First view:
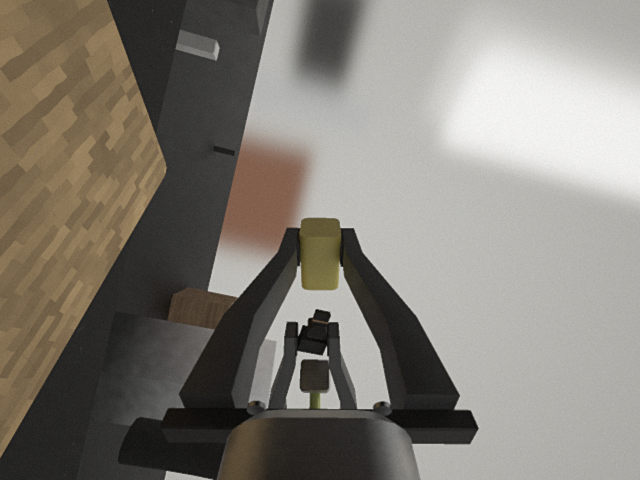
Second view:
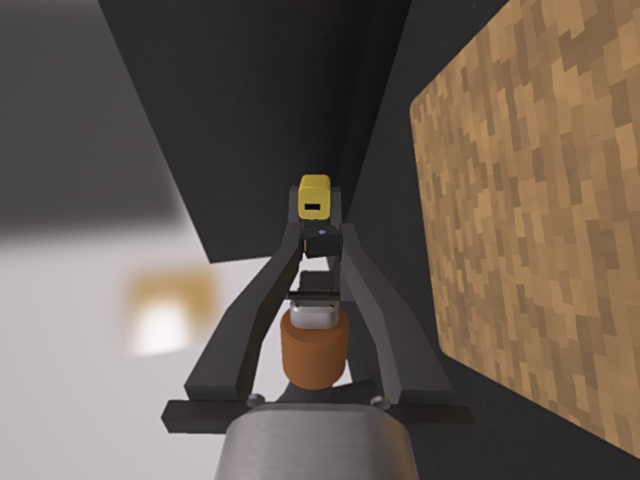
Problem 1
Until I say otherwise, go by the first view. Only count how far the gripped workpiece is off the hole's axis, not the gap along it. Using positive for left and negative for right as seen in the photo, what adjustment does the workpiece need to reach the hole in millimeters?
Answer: +1.1 mm
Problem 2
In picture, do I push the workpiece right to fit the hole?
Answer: No
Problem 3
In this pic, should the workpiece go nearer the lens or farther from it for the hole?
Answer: Farther
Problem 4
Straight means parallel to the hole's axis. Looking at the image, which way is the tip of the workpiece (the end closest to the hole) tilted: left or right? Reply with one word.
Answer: right
